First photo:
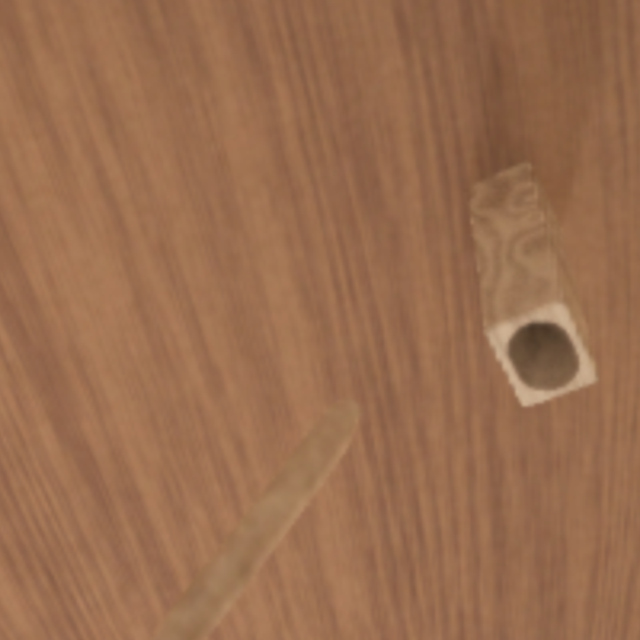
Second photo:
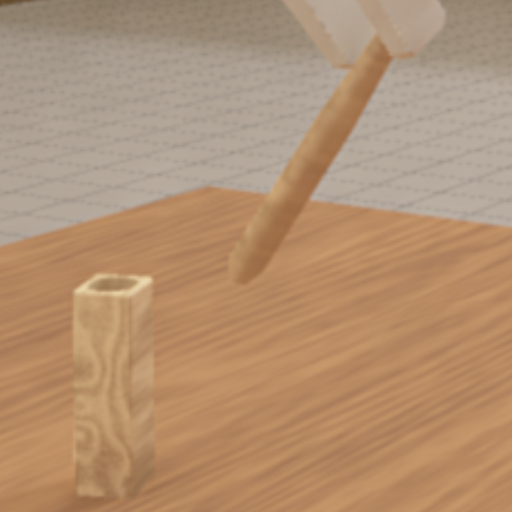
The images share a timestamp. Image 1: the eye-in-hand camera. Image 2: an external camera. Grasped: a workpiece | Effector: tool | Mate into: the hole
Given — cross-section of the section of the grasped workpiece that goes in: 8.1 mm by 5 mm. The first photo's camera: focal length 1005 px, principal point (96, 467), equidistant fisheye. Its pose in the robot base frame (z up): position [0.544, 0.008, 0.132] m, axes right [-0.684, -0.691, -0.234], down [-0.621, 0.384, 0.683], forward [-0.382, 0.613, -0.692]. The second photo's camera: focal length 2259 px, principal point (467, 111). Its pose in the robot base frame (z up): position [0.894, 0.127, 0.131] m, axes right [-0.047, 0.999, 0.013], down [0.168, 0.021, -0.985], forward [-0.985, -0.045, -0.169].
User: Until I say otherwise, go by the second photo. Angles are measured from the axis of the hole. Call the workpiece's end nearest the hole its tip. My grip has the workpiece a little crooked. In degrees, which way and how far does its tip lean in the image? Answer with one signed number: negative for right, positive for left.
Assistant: 30°
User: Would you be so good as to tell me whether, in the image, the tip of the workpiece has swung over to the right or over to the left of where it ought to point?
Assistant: It has swung 30° over to the left.
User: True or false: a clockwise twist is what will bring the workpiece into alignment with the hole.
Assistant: False
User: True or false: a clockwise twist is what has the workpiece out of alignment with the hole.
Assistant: True
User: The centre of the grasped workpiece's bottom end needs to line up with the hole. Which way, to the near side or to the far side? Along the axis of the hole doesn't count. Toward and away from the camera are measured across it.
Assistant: far side
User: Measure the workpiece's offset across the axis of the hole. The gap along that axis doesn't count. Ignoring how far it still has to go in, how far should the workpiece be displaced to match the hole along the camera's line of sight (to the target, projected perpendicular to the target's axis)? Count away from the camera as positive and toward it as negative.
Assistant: +13.9 mm
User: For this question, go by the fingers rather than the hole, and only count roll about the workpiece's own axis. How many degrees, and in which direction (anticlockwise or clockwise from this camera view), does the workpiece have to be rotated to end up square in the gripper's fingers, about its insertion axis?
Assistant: 11°, clockwise
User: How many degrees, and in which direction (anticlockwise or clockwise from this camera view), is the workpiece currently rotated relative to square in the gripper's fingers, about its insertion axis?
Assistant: 11°, anticlockwise
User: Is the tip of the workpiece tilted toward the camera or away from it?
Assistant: away
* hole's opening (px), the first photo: (543, 356)
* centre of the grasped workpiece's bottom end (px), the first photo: (350, 409)
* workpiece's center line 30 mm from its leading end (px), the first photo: (227, 574)
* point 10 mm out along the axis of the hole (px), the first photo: (551, 403)
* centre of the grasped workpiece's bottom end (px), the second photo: (237, 279)
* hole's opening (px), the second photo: (112, 284)
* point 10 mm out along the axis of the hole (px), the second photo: (112, 235)
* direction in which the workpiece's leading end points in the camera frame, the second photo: [-0.53, 0.81, 0.25]
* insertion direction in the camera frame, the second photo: [-0.01, 0.99, 0.17]
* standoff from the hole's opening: 4.0 mm
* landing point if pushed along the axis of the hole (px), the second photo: (237, 299)
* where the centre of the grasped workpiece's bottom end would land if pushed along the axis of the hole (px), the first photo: (351, 391)
